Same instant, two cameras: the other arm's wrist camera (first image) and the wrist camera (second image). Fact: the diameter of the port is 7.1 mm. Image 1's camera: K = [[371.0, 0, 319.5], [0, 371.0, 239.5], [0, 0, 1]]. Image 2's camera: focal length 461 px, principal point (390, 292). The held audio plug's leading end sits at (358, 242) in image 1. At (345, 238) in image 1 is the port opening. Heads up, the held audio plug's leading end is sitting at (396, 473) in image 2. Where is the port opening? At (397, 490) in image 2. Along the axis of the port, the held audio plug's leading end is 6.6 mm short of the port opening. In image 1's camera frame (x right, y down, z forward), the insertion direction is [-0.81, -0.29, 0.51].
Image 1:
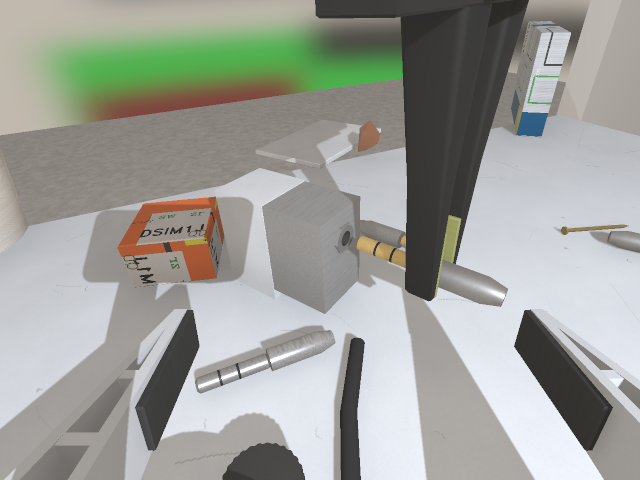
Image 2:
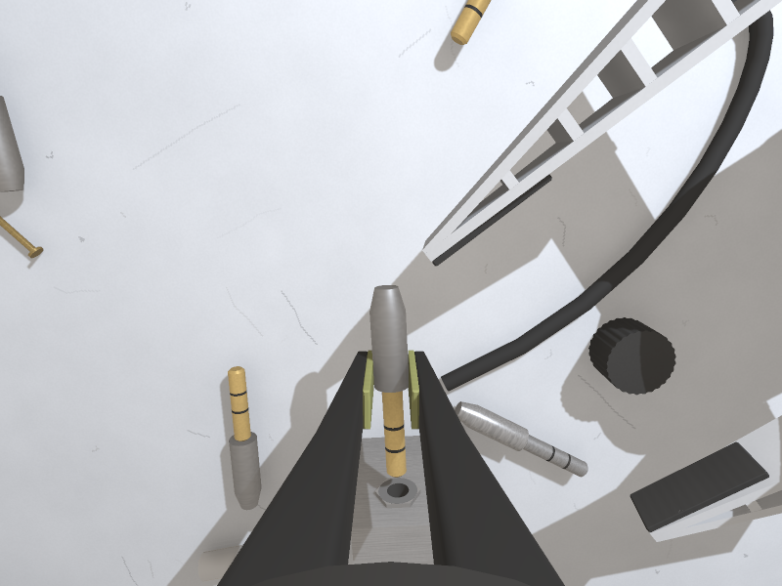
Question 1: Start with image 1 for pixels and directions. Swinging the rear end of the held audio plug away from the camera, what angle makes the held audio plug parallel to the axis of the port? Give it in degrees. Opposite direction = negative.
-1
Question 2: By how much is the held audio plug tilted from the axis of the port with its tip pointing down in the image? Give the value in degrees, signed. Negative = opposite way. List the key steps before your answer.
Tip at (358, 242)
50 mm back along its center line: (474, 286)
If it were straight, that would be at (475, 282)
The difference has a component of 4.0 px down in the image
At about 2.71 px/mm, that's 4.0 / 2.71 = 1.5 mm
Its rear end leans asin(1.5 / 50) = 2° that way, so its tip points up in the image
Answer: -2
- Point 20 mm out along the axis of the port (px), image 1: (386, 252)
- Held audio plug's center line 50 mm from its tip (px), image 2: (388, 322)
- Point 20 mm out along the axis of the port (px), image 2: (394, 435)
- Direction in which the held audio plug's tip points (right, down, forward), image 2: [0.05, 0.98, 0.21]
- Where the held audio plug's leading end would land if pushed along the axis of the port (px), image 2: (397, 491)
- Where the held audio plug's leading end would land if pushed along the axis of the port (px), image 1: (346, 237)
